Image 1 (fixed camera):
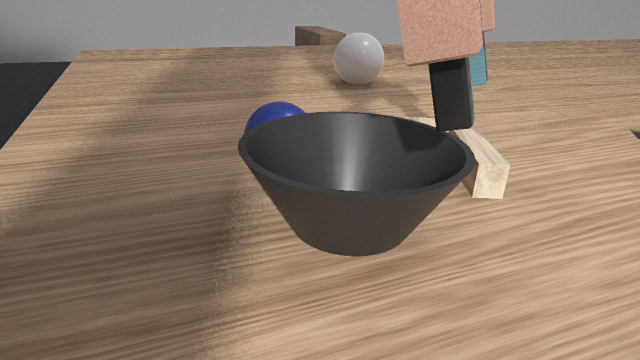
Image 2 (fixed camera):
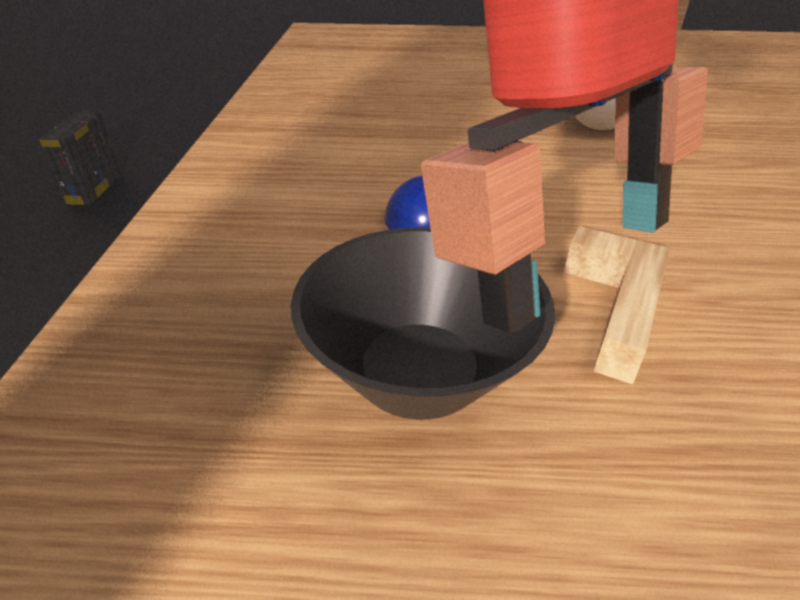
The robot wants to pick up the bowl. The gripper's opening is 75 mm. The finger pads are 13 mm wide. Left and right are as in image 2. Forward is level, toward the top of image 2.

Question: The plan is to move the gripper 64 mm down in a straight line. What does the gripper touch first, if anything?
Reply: The bowl
